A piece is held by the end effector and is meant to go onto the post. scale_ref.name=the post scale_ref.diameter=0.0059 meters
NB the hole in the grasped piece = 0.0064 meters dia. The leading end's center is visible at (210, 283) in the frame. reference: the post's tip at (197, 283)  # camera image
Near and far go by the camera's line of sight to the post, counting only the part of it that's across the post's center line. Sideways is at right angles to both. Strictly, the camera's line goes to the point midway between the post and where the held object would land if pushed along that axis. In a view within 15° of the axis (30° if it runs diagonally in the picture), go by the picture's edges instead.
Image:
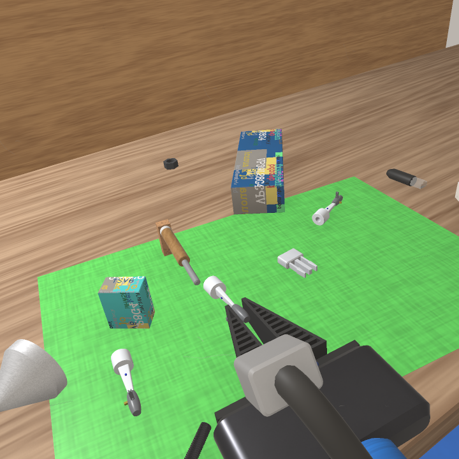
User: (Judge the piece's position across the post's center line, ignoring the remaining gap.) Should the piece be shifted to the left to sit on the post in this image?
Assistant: Yes
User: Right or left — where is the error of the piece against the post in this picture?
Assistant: Right
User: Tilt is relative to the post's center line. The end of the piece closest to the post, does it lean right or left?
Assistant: It leans left.
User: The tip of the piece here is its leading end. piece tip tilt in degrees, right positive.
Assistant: -8
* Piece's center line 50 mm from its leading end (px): (241, 314)
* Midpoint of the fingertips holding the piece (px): (236, 309)
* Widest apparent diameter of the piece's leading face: 18 px
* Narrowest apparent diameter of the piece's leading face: 13 px
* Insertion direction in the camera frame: [-0.40, -0.46, 0.79]
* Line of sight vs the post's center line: 41°
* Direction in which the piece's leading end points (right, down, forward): [-0.51, -0.39, 0.77]
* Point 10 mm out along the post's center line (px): (201, 289)
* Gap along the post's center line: 5.9 mm
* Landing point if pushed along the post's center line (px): (208, 279)
